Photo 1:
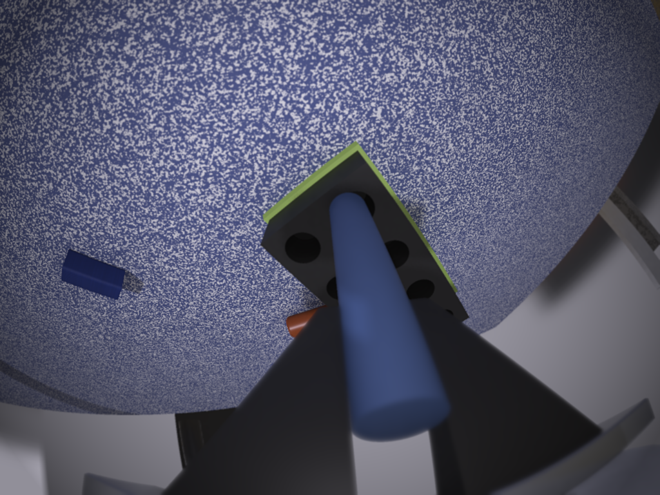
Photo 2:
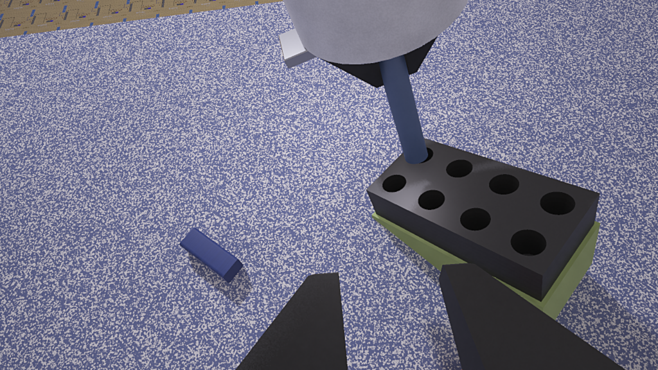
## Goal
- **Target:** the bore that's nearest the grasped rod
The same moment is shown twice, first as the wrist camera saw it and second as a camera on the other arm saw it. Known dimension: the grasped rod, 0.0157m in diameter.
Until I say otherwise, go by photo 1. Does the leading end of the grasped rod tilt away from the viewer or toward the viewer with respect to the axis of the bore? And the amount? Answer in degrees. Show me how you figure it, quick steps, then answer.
If it were straight, the grasped rod would be seen about 24° from end-on
It's seen about 21° from end-on
Its rear end leans 24 - 21 = 3° toward the viewer, so its leading end points away from the viewer
Final answer: Away, 3°
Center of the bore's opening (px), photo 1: (356, 209)
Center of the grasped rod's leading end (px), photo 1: (348, 210)
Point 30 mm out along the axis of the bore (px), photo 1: (367, 244)
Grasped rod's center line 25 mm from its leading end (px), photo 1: (355, 236)
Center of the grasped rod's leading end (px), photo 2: (416, 156)
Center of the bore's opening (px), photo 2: (421, 155)
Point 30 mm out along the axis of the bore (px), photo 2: (412, 121)
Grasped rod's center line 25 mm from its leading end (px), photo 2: (408, 127)
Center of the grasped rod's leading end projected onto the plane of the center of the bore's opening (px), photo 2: (416, 156)
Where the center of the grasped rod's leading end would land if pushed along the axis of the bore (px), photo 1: (347, 210)
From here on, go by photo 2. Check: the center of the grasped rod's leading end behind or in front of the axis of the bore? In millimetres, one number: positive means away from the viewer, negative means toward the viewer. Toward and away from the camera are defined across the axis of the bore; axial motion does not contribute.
-0.5
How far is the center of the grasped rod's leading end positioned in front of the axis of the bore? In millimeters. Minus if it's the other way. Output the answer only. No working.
0.5
